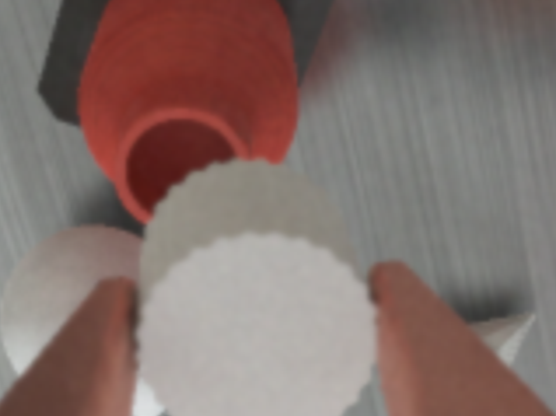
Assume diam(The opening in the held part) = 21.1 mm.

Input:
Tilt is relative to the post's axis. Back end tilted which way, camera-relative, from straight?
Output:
Toward the camera.
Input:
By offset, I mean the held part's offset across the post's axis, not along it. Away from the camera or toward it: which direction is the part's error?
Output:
Away from the camera.
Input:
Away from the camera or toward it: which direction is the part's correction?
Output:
Toward the camera.
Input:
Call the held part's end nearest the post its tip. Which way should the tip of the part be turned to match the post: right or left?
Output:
Right
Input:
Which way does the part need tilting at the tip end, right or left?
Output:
Right
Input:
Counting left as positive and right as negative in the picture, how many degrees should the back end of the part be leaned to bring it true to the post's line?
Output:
3°
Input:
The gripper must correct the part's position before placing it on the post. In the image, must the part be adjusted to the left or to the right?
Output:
To the left
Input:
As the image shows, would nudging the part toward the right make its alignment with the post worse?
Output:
Yes
